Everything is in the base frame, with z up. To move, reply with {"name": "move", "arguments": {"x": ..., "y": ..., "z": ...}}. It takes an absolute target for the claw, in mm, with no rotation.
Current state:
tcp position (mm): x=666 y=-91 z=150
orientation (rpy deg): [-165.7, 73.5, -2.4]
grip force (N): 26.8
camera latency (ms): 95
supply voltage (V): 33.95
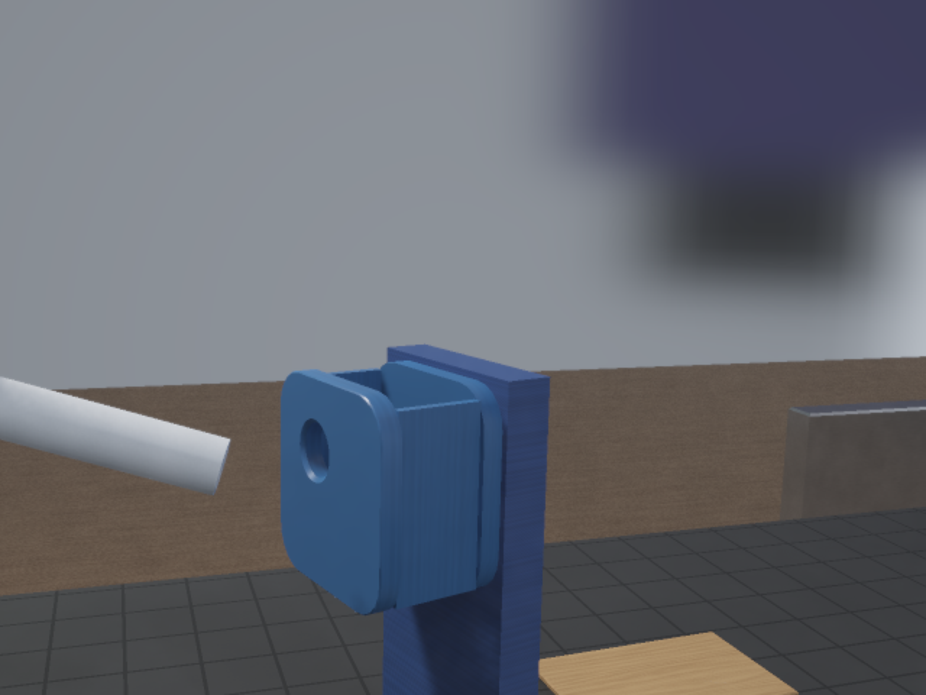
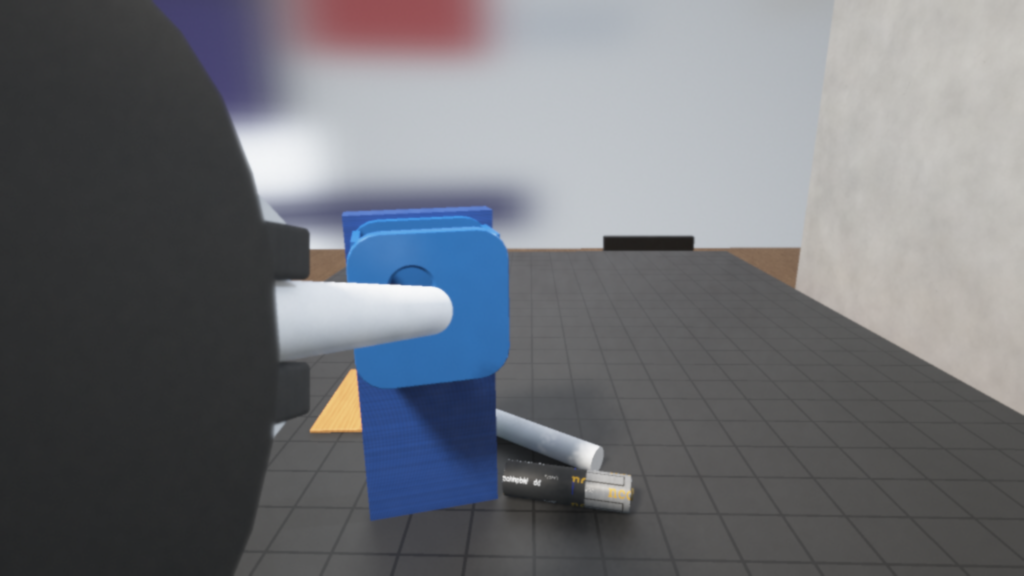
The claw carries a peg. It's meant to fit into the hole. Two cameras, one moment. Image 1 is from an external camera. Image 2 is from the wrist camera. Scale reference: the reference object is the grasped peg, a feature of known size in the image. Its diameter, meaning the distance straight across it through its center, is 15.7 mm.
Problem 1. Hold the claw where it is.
{"name": "move", "arguments": {"x": 666, "y": -91, "z": 150}}
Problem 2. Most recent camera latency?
95 ms
